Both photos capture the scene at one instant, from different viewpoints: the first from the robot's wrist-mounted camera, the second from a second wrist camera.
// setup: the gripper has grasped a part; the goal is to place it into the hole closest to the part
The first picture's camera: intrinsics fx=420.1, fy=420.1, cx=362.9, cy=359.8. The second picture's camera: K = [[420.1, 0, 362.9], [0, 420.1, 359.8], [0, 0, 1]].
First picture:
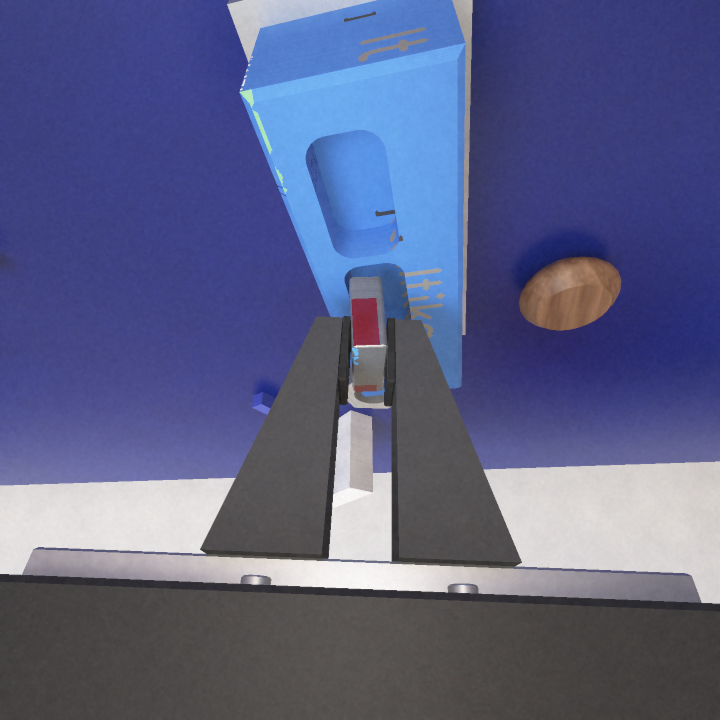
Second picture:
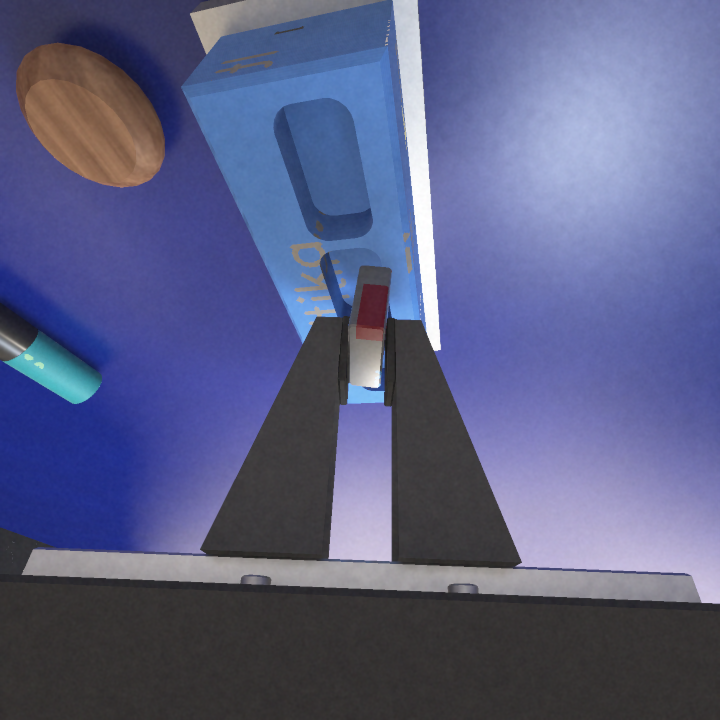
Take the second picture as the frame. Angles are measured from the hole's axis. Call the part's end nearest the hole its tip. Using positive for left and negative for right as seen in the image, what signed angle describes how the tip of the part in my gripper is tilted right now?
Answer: -3°
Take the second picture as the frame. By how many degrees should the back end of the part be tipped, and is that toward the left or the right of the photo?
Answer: 3°, toward the right.
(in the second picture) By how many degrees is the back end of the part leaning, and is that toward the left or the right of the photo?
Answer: 3°, toward the left.
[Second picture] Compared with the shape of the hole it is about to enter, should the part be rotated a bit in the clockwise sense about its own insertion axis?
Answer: No
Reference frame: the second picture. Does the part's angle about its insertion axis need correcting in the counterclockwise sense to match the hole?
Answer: Yes.
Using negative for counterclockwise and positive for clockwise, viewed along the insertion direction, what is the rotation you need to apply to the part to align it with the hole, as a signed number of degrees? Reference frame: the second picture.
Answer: -11°
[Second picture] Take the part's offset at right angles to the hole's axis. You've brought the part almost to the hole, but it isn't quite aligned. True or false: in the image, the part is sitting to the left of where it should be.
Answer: False
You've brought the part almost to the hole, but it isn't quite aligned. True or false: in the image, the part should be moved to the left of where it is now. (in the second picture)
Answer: True
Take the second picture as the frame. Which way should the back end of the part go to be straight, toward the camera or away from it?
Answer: Away from the camera, by 2°.
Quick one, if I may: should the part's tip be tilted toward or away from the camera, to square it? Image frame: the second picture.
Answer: Toward
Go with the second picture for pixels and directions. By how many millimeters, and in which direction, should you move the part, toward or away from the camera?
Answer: 0.7 mm toward the camera
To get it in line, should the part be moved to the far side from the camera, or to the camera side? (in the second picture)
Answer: To the camera side, 0.7 mm.
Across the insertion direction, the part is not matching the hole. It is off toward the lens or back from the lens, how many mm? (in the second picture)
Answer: Back from the lens, 0.7 mm.
